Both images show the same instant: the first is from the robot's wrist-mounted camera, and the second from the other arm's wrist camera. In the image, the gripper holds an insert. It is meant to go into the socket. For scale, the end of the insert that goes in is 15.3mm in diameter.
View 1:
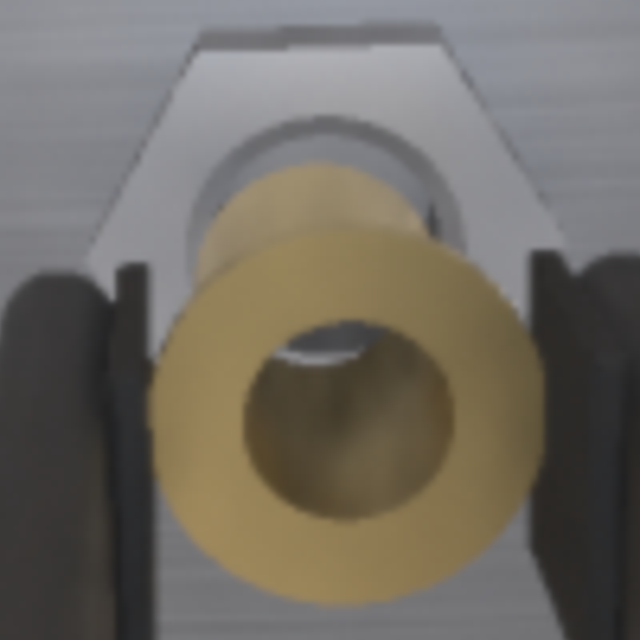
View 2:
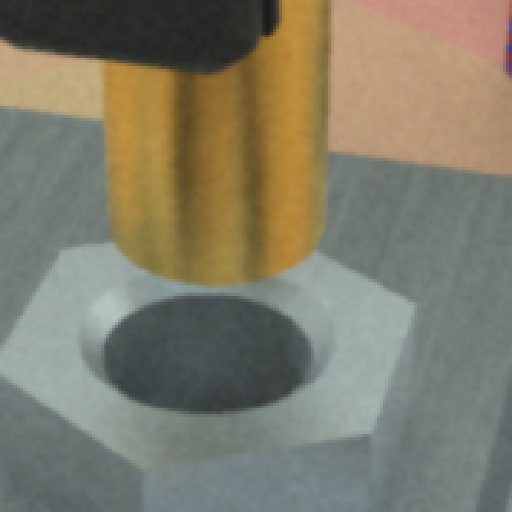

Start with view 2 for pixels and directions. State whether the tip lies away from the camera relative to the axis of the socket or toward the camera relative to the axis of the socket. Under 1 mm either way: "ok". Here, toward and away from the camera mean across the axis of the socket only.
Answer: ok
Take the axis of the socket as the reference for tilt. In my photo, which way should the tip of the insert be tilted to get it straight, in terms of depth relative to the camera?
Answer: Toward the camera
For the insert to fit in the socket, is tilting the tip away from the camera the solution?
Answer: No
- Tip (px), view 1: [317, 281]
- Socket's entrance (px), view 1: [325, 253]
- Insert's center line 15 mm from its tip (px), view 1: [332, 347]
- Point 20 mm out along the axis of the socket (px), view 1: [326, 335]
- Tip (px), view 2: [217, 220]
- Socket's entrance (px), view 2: [206, 335]
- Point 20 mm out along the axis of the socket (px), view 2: [207, 94]
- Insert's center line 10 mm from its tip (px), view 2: [215, 99]
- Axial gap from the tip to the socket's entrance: 9.8 mm
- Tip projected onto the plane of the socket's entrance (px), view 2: [216, 332]
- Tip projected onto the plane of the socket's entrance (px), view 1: [317, 244]
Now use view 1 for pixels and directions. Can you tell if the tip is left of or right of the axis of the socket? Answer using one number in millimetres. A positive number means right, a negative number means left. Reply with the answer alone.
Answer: -0.6
